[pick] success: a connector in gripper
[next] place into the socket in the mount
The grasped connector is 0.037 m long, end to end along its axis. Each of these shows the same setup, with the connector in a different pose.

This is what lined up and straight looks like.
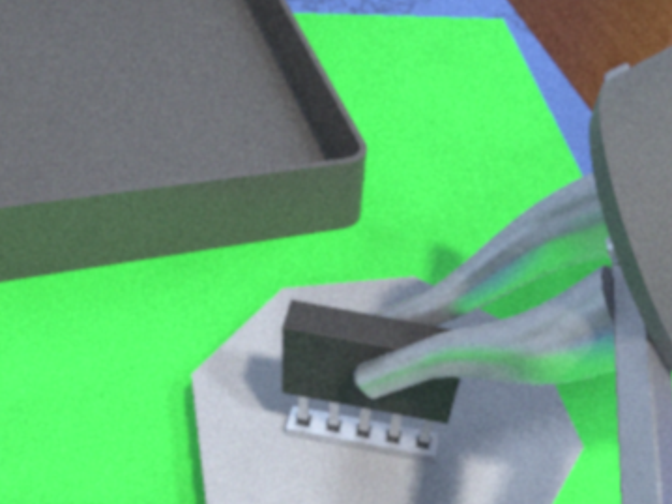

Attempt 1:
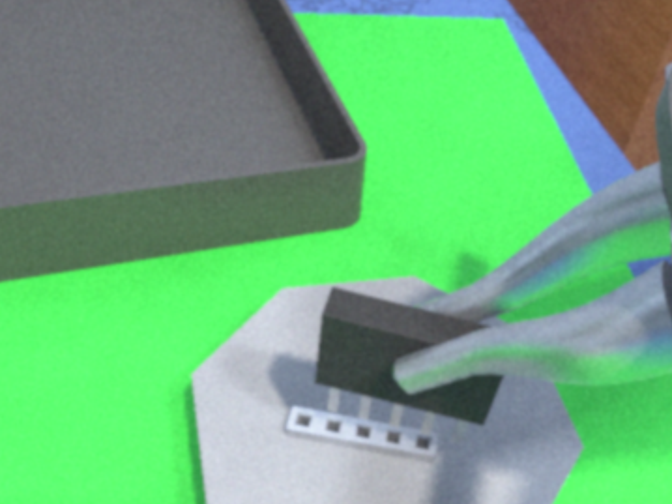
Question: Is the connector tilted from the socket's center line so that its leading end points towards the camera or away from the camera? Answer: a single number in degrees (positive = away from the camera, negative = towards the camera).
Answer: 0

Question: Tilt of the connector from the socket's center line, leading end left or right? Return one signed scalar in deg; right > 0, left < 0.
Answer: -2

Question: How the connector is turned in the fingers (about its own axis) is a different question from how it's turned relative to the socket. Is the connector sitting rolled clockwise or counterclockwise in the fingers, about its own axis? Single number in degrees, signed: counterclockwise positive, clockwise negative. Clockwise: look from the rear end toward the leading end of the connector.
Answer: 0

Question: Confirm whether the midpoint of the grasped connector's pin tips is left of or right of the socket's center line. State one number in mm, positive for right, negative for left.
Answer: 7.6

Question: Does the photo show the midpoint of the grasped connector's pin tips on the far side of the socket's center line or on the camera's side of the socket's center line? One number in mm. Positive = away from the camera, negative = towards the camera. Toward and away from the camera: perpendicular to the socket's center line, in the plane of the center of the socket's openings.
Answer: -2.1

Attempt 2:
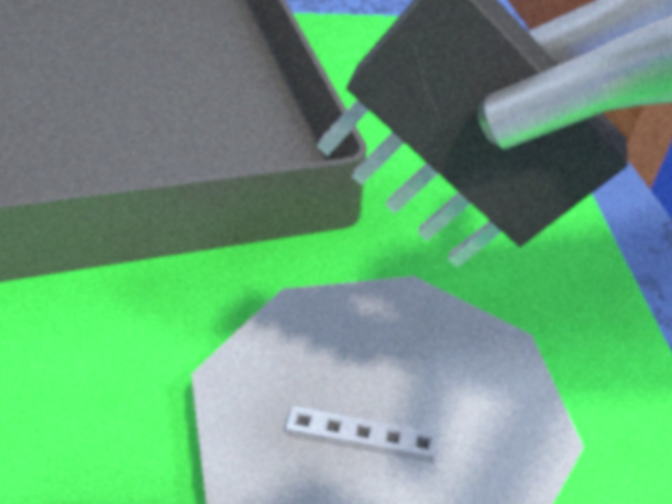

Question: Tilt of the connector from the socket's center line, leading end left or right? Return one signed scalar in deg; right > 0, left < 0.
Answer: -34

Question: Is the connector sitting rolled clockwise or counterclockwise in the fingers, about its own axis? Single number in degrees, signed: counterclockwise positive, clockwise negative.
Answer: -1

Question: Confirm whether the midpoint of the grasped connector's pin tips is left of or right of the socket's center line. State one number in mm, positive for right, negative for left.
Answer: -0.3

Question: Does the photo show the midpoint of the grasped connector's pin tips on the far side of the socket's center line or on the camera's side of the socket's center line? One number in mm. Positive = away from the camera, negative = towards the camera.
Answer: -2.4

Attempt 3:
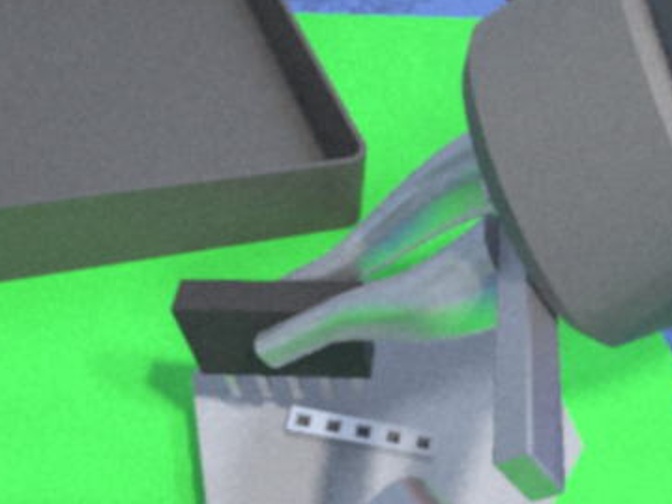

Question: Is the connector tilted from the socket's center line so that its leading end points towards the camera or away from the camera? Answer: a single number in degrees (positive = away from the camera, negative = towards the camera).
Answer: 3

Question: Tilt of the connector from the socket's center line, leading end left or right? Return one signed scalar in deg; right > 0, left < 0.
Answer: 11

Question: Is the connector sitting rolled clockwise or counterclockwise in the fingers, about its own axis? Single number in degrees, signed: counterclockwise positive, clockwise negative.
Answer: 0

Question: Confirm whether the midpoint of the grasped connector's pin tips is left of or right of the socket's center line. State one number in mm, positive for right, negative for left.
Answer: -17.1

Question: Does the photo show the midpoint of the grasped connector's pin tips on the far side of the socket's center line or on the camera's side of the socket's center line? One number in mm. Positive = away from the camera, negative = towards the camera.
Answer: 3.5

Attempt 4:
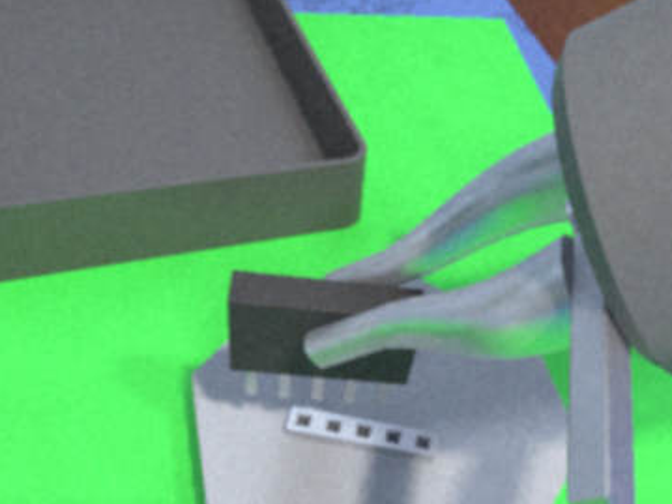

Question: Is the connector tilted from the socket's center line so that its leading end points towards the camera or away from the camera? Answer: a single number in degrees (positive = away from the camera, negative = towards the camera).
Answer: 2

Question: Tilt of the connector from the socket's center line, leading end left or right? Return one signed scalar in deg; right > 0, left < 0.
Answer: -2

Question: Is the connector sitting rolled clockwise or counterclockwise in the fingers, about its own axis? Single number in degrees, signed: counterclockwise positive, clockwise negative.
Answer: 9

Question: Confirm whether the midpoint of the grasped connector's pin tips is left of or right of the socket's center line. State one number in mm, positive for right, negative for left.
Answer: -12.6

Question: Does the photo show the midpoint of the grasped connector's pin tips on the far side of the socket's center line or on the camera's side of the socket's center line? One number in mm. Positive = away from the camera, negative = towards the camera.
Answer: 0.7

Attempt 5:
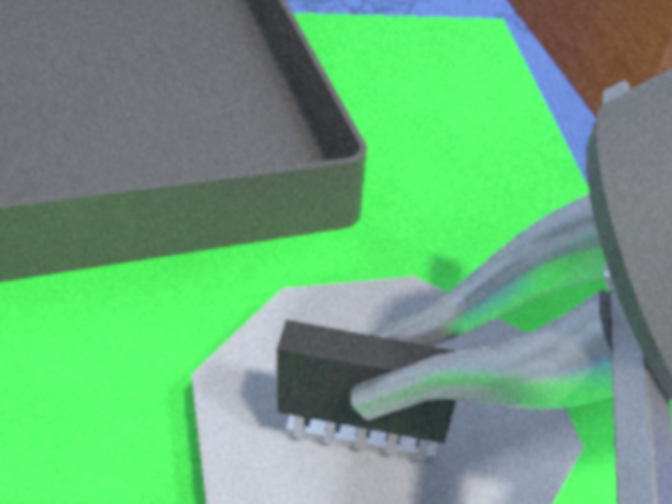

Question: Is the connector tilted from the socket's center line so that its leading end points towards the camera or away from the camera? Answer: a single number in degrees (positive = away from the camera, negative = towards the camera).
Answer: 0

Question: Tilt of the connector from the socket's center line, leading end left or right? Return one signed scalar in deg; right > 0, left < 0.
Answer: 0

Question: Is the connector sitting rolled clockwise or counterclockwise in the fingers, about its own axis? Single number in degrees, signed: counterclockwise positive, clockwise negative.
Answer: 0

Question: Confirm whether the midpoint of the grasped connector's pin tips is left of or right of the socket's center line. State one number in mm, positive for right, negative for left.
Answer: -0.4

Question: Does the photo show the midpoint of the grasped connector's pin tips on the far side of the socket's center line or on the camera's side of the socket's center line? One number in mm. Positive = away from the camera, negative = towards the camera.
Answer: -4.8

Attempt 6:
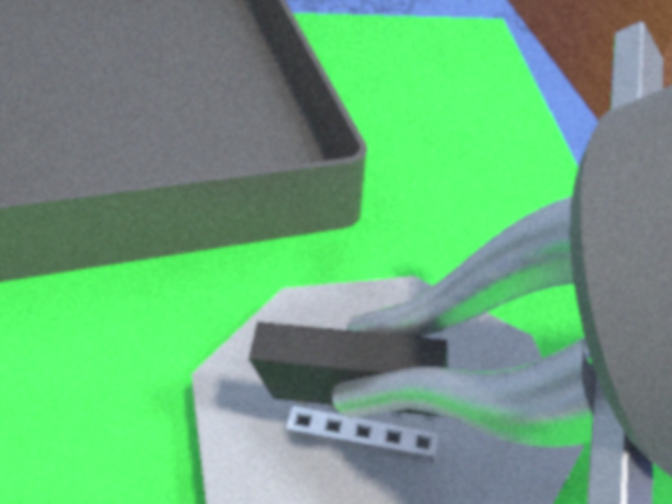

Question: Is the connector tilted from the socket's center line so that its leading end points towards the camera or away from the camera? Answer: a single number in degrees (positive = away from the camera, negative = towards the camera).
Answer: 18

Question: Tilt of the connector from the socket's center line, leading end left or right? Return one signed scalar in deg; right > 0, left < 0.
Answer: 9

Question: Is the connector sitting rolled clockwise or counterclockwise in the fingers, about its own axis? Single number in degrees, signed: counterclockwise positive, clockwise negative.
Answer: 1

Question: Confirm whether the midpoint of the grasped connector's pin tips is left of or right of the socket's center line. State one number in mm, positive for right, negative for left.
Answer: 0.2

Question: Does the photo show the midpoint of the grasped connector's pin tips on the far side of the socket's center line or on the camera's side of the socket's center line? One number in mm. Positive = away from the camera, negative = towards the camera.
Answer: 0.0

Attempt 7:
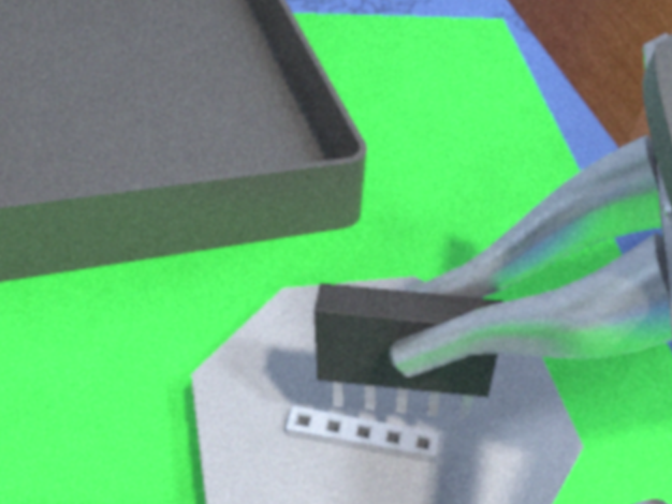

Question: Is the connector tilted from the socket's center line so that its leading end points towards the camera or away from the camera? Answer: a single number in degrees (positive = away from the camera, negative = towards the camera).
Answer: 0

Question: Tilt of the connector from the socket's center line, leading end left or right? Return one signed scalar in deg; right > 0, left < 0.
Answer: 4

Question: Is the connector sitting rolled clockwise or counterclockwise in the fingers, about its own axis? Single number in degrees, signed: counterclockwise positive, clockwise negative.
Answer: 3

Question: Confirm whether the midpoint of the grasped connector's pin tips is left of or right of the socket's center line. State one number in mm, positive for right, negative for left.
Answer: 8.8

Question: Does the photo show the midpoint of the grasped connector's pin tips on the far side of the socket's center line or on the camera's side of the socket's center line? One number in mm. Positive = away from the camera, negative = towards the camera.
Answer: 2.2
